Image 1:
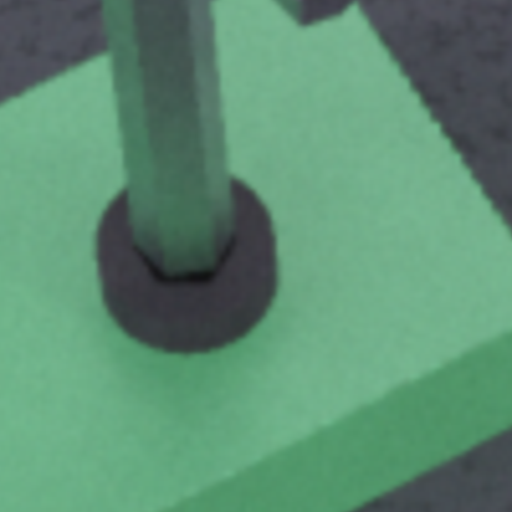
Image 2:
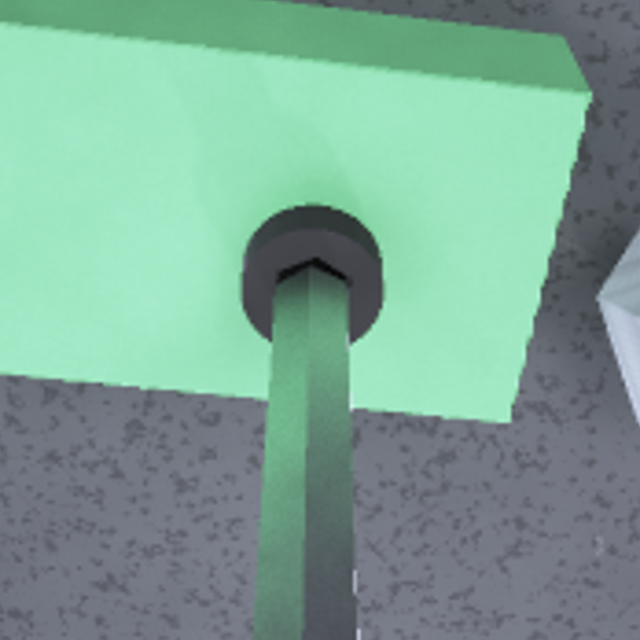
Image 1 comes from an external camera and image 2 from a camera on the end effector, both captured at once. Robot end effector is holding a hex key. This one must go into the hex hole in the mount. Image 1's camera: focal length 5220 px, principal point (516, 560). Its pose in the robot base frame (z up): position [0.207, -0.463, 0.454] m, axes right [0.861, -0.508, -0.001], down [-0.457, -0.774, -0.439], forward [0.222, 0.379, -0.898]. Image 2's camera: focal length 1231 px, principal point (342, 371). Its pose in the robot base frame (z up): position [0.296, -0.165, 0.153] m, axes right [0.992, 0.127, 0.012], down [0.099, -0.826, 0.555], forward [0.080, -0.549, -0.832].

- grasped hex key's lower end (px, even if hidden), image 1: (184, 237)
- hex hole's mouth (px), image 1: (185, 242)
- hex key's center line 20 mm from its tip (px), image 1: (171, 127)
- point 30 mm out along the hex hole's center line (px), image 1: (165, 75)
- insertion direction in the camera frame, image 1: [0.00, 0.44, 0.90]
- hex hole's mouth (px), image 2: (312, 293)
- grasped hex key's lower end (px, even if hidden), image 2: (312, 298)
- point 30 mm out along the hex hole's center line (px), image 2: (309, 447)
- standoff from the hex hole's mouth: 1 mm
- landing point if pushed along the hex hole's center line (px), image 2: (312, 294)
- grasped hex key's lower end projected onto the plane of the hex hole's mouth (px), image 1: (185, 243)
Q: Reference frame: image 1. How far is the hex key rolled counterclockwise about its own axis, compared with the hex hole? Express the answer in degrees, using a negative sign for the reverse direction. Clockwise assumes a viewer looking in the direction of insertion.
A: 10
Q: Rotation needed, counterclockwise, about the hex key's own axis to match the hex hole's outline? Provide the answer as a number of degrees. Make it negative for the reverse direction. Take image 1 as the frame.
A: -10
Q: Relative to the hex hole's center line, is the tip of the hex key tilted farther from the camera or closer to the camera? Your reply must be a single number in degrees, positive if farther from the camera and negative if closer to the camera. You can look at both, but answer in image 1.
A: 0
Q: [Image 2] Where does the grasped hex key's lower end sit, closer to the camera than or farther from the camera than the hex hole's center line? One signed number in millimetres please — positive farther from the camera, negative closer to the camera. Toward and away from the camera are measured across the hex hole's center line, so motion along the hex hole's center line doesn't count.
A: 0
